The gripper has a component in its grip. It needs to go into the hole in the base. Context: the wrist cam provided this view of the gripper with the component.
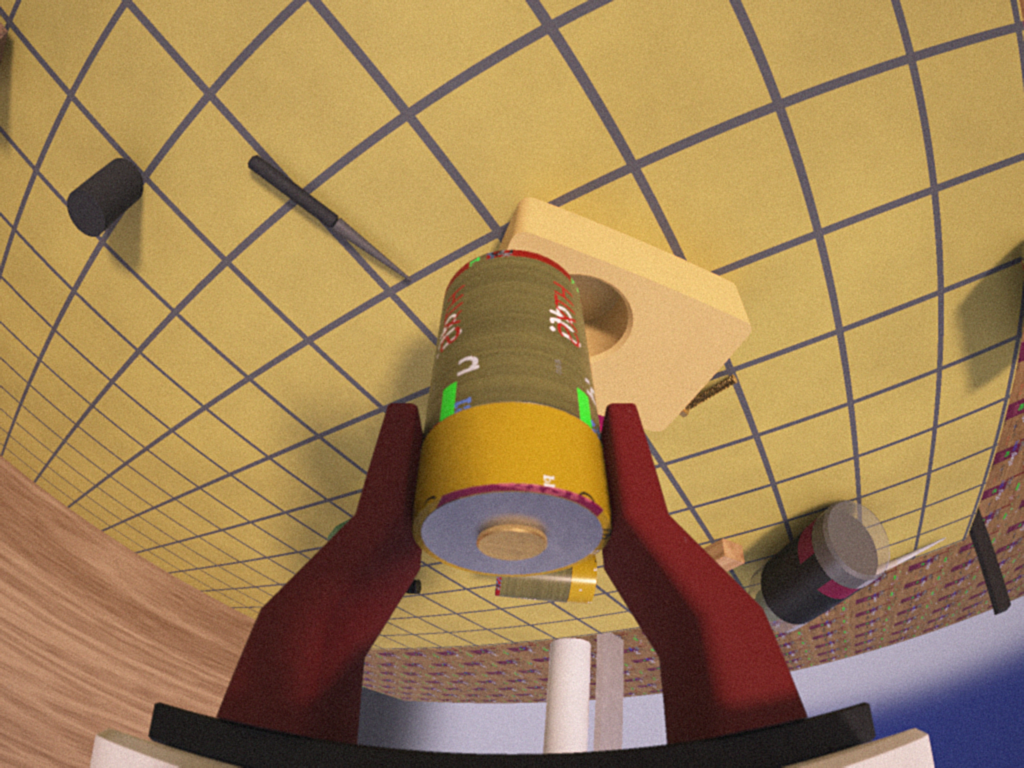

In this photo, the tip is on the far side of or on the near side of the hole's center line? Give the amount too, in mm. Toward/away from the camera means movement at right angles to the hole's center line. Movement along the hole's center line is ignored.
27 mm to the near side
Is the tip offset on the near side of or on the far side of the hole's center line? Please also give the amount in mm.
27 mm to the near side
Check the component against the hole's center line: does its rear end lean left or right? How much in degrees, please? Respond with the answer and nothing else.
5 degrees right
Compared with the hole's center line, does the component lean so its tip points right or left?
Left
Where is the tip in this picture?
[511, 307]
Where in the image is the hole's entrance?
[574, 322]
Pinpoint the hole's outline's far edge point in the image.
[570, 361]
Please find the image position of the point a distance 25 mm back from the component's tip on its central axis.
[511, 381]
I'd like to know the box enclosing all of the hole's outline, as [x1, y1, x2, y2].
[520, 278, 628, 361]
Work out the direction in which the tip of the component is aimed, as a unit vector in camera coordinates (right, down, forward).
[0.00, -0.72, 0.69]
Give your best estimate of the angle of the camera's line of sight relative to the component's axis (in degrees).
38
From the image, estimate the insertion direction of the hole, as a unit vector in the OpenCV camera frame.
[0.09, -0.72, 0.69]
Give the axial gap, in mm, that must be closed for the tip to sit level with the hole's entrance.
28 mm
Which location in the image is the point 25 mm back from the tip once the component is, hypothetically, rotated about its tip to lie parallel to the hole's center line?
[501, 381]
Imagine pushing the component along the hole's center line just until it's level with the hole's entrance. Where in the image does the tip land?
[520, 246]
